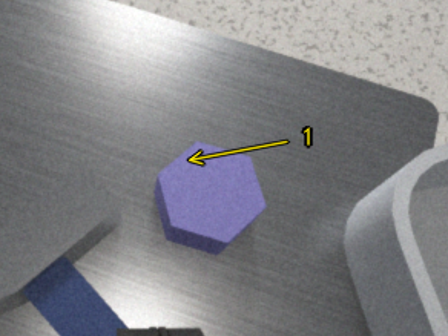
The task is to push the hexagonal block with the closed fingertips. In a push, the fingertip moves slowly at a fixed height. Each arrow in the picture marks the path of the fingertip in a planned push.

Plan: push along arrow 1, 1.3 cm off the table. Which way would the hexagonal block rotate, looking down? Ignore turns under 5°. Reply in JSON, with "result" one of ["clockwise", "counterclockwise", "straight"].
{"result": "counterclockwise"}
